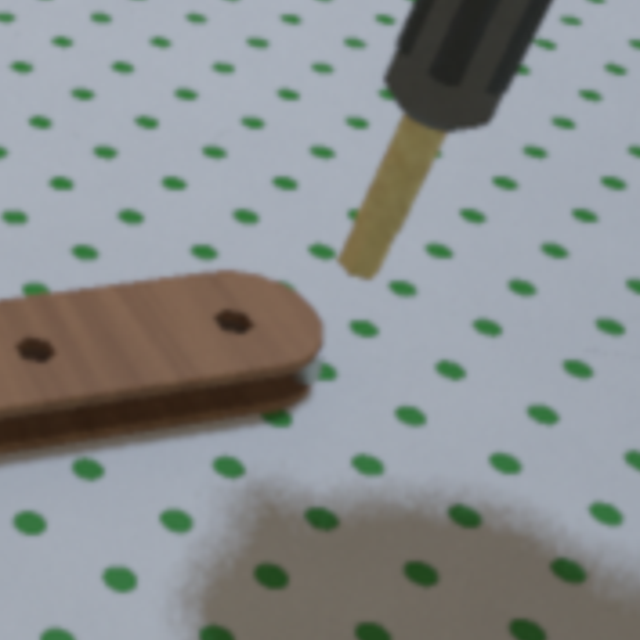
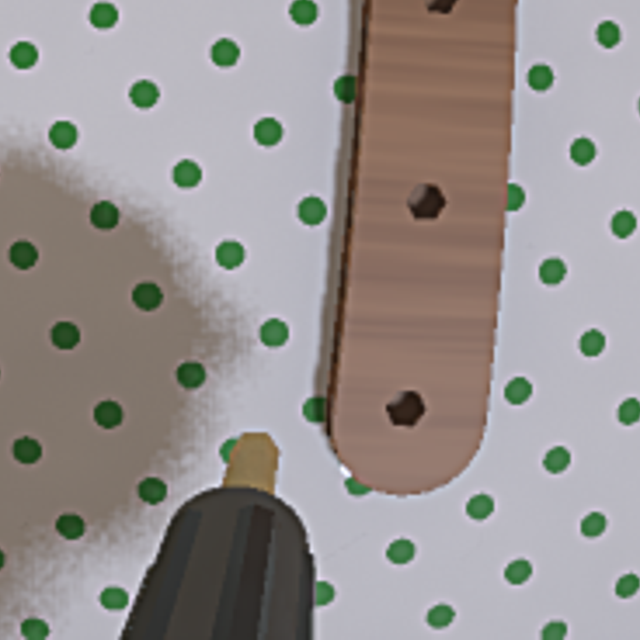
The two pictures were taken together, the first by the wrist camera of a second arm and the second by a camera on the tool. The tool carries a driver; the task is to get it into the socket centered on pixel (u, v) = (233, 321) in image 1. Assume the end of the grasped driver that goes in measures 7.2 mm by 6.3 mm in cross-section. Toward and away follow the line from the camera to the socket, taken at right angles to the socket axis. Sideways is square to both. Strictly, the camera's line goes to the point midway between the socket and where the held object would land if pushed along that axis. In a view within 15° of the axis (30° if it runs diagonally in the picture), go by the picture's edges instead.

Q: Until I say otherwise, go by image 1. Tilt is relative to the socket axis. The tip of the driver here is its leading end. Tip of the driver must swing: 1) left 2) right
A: 2
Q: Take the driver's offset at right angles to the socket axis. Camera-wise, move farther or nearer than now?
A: Farther
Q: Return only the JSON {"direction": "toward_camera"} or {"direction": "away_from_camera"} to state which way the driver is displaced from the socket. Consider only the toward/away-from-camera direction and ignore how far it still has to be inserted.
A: {"direction": "toward_camera"}
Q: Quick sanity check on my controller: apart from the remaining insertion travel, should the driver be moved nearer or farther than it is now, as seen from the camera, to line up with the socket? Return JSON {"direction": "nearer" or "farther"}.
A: {"direction": "farther"}
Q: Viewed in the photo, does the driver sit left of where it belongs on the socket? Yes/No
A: No
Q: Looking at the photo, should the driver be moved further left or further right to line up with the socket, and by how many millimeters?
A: Further left, 18.3 mm
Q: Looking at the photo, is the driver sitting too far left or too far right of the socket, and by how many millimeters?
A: Too far right, 18.3 mm
